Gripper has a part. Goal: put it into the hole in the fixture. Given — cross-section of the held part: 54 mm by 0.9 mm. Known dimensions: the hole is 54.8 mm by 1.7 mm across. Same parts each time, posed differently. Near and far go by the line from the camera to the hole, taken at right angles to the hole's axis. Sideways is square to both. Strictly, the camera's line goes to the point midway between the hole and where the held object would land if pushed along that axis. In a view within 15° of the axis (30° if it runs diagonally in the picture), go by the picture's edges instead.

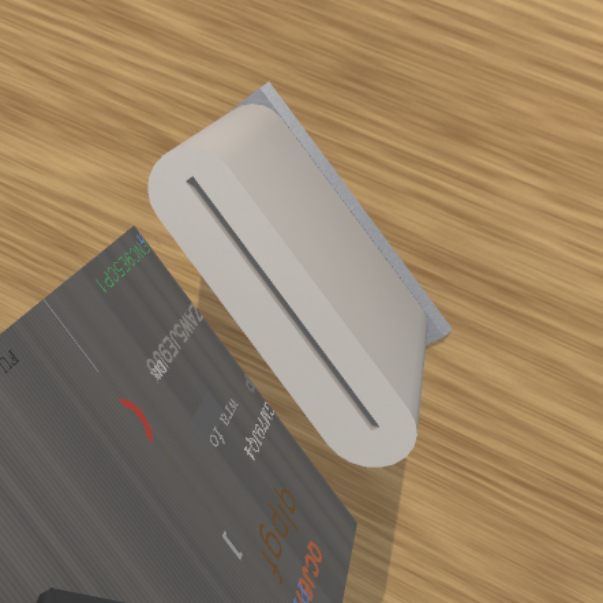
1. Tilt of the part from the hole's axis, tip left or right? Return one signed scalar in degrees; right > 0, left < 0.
0
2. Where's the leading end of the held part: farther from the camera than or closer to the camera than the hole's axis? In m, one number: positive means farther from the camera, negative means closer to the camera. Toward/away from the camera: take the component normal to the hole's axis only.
0.0001
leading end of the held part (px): (244, 375)

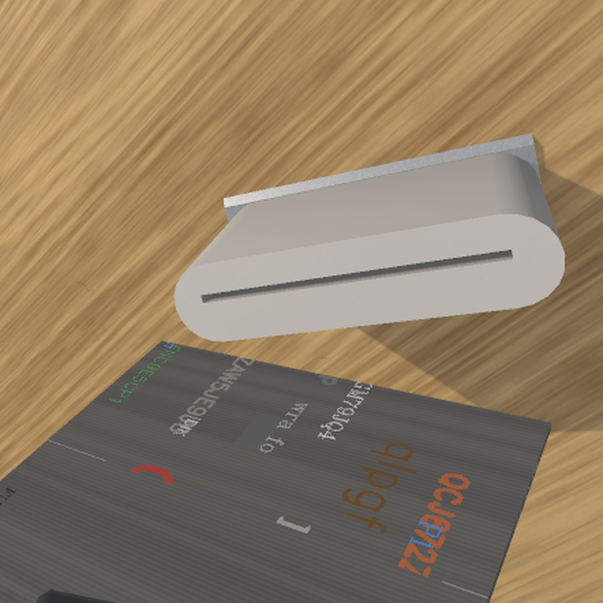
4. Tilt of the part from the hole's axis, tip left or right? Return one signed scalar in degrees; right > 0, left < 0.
12
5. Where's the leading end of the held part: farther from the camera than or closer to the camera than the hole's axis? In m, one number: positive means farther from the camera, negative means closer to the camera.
-0.0013
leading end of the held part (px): (324, 376)

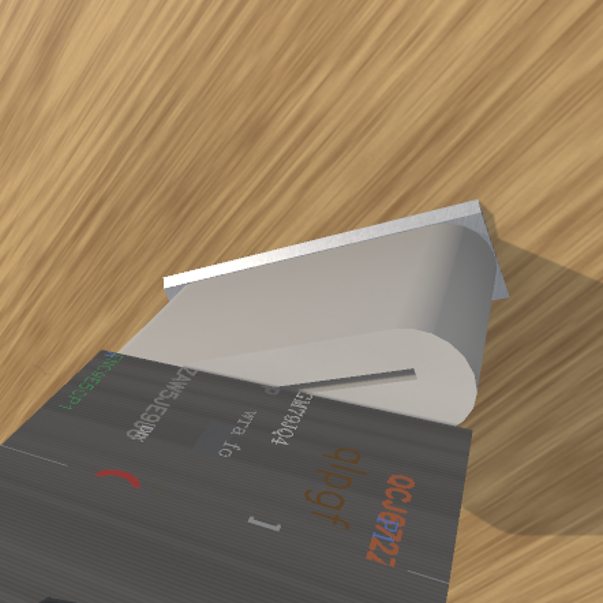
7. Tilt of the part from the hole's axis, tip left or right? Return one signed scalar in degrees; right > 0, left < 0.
0
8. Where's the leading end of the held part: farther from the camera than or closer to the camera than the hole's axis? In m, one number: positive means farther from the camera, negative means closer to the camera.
-0.0093
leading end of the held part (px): (265, 387)

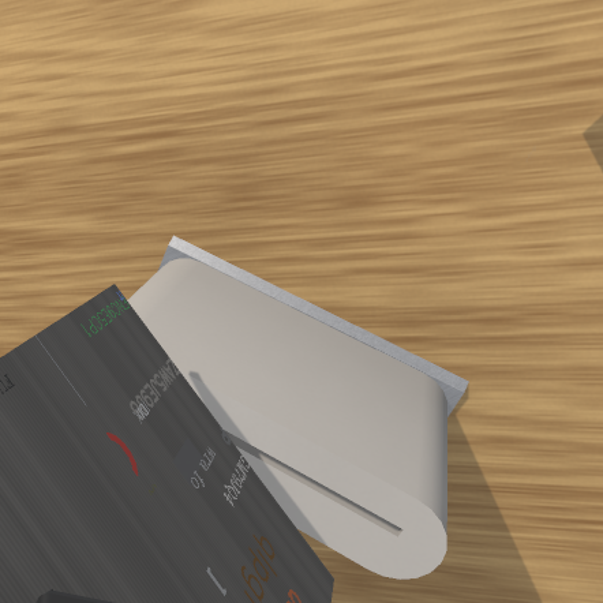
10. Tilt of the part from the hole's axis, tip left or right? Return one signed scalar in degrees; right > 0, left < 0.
0
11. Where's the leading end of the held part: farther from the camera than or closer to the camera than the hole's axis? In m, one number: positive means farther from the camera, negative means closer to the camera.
-0.0091
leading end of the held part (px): (220, 429)

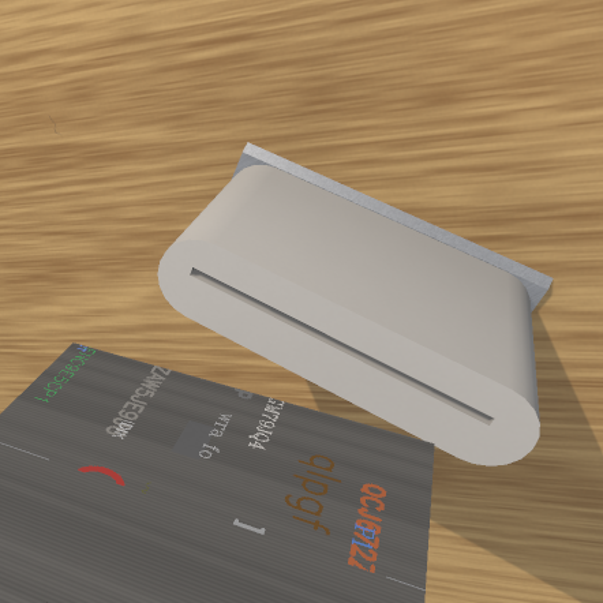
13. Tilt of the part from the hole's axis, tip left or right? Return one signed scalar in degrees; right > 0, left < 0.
0
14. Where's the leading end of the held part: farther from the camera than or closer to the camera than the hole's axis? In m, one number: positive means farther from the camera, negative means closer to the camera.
-0.0012
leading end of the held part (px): (238, 390)

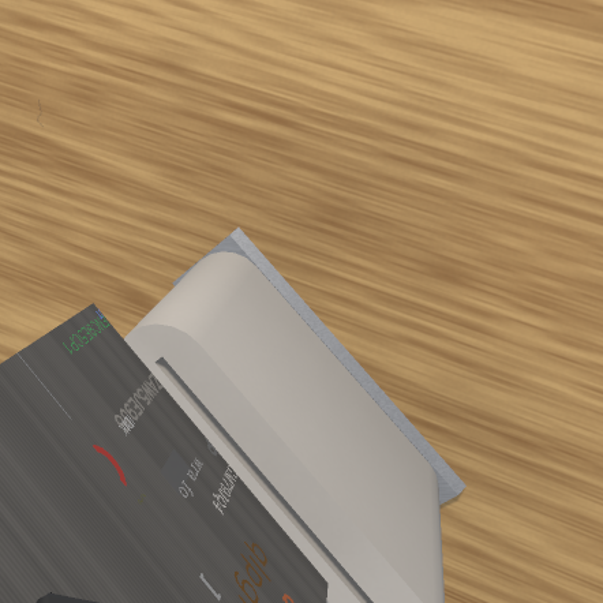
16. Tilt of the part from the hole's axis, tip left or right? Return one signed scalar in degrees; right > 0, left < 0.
-1
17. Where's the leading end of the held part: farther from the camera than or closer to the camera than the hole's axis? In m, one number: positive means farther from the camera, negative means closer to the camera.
-0.0052
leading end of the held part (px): (205, 440)

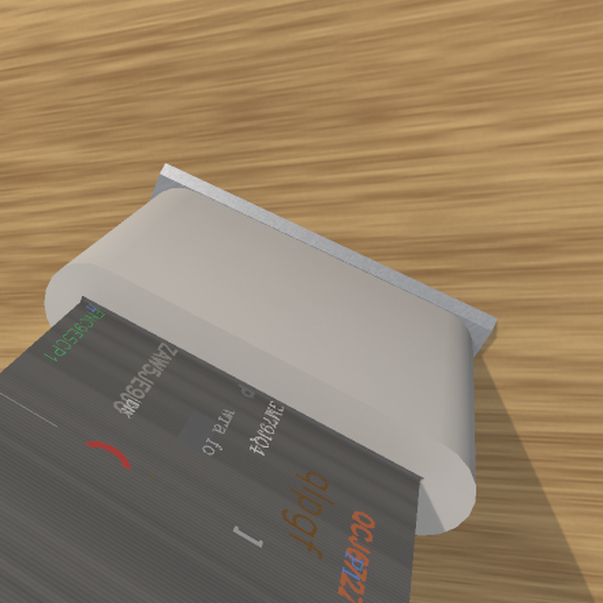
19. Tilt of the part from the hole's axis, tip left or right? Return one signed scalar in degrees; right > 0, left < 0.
0
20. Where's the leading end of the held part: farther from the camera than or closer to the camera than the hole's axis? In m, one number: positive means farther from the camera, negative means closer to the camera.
0.0000
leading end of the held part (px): (240, 386)

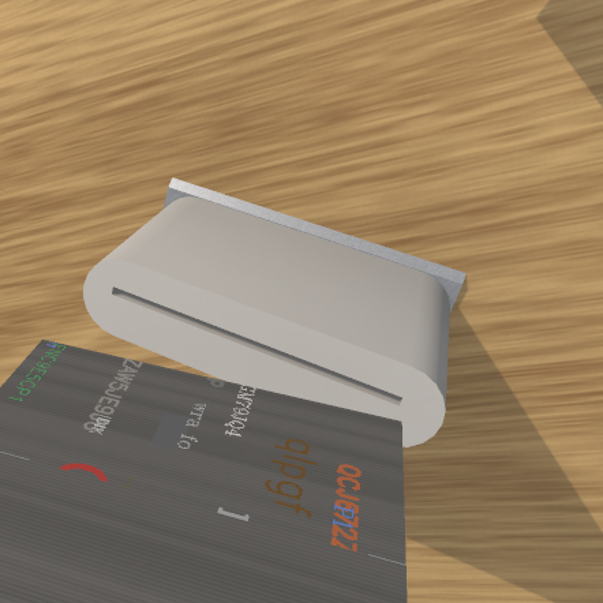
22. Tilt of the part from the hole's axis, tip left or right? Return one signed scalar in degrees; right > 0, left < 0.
-5
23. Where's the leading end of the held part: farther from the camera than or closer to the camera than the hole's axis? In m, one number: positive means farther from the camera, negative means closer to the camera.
-0.0062
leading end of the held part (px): (209, 379)
